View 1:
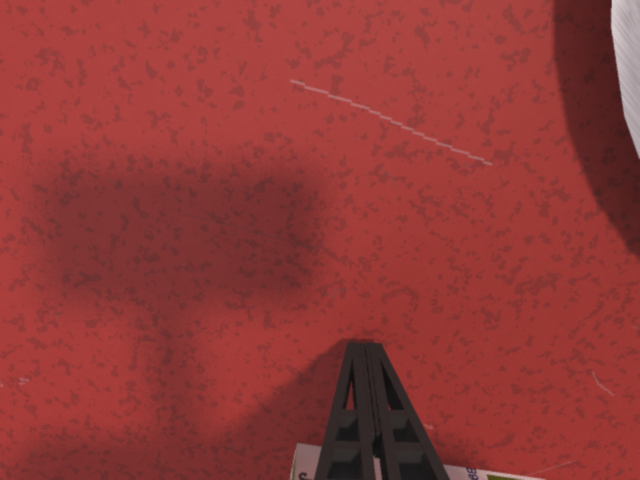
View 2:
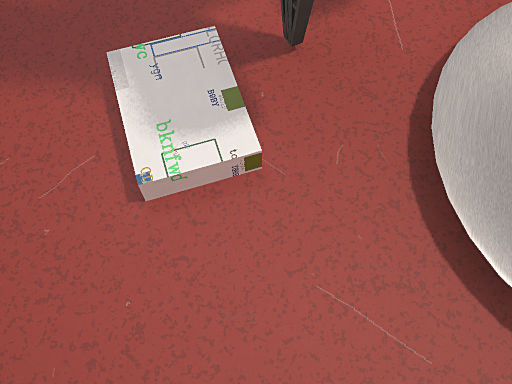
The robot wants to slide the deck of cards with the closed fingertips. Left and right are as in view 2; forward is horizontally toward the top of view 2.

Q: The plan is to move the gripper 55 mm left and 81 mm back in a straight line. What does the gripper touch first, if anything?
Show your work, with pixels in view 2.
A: Path of the gripper's tip: (293, 39) to (184, 166)
Height above the table: 6 mm to 6 mm
After 46 mm, a finger hits the deck of cards at (232, 74).
Answer: The deck of cards
